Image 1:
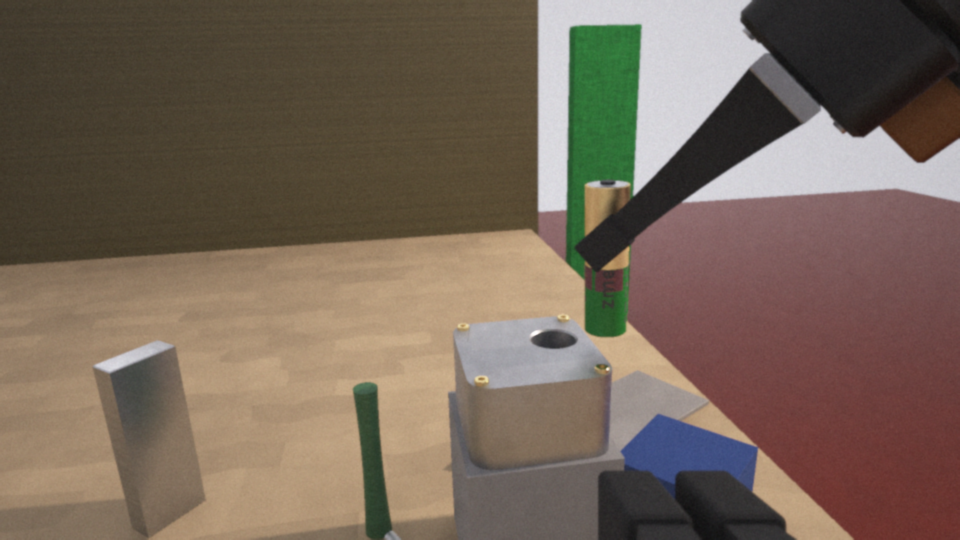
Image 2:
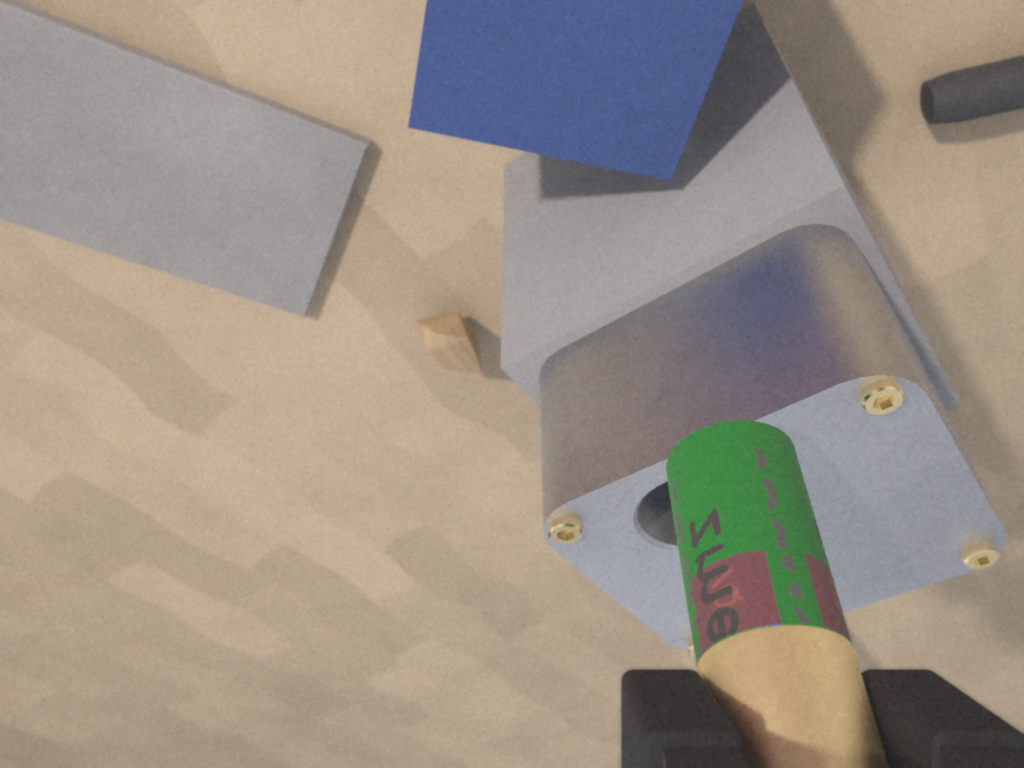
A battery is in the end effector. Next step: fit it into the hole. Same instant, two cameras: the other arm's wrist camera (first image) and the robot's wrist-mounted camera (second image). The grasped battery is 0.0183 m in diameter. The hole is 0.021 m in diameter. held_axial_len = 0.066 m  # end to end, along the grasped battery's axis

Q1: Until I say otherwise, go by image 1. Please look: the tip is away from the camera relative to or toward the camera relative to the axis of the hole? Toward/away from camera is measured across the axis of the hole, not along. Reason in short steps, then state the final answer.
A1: Image 1: tip at (605, 329), hole at (553, 338)
Image 2: tip at (729, 460), hole at (699, 515)
Let g be the gap along the axis, d the offset away from image 1's camera, and s the offset to the right in image 1
s ≈ 23.2 mm
In image 1 it looks 4.3 mm out along the axis: 0.91 g + 0.41 d - 0.02 s = 4.3
In image 2 it looks 5.5 mm across the axis (right is positive): -1.0 d - 0.05 s = 5.5
Solving: g = 8.2 mm, d = -6.7 mm
Answer: toward

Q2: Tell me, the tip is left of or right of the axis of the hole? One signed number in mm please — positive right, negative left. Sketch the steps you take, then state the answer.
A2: Tip at (605, 329), hole at (553, 338)
Gap along the axis ≈ 8.2 mm
Pushed straight in, it lands at (604, 346)
Its miss has a component of 51.5 px right
Scale that way ≈ 2.22 px/mm
Offset = 51.5 / 2.22 = 23.2 mm
Answer: +23.2

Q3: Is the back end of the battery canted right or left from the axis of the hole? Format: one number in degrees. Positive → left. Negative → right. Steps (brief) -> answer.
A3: Tip at (605, 329)
50 mm back along its center line: (607, 219)
If it were straight, that would be at (609, 219)
The difference has a component of 2.2 px left
At about 2.44 px/mm, that's 2.2 / 2.44 = 0.9 mm
Its back end leans asin(0.9 / 50) = 1° that way, so its tip points right
Answer: +1

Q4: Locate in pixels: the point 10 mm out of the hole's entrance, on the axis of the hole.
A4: (553, 318)

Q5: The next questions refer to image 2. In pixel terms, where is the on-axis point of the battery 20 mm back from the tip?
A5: (756, 583)

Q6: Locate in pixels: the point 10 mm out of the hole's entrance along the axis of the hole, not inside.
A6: (709, 565)

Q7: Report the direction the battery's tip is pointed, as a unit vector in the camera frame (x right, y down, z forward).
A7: [0.00, -0.72, 0.70]

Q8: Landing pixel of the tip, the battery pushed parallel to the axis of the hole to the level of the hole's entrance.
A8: (720, 418)

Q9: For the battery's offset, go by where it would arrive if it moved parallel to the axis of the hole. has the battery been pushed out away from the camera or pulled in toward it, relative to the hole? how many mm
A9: pulled in toward the camera, 23.4 mm

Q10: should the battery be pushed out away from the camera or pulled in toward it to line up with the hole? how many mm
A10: pushed out away from the camera, 23.4 mm
